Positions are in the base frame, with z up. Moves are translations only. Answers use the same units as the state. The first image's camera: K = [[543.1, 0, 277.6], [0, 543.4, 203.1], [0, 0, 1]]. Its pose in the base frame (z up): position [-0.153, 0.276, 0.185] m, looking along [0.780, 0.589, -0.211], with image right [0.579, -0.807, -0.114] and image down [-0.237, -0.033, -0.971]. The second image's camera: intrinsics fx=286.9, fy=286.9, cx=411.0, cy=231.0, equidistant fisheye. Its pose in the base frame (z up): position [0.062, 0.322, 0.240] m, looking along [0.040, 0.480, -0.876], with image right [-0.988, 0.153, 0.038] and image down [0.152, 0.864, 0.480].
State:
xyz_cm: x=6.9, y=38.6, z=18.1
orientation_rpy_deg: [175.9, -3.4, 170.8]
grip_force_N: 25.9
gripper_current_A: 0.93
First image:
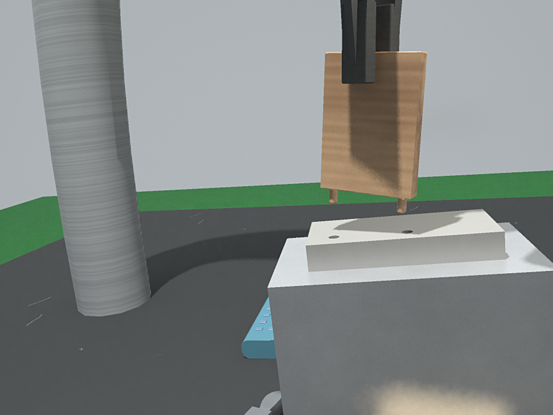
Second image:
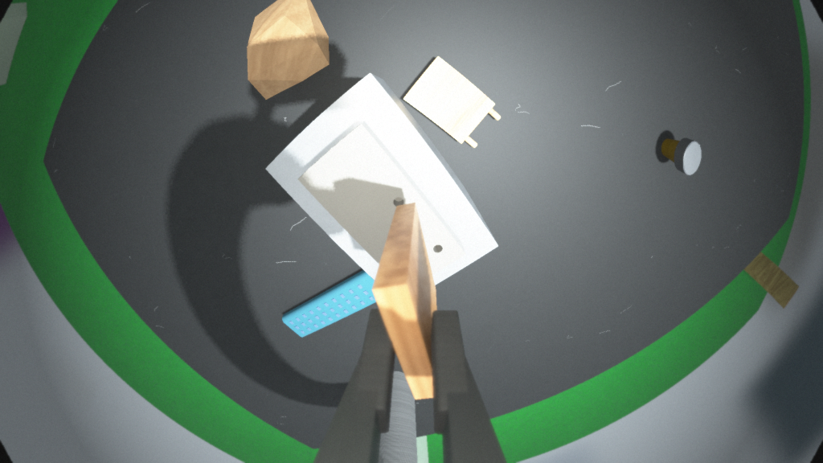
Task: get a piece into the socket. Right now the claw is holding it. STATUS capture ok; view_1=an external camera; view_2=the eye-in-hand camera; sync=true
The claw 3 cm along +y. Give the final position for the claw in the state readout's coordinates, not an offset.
x=6.9, y=41.6, z=18.1
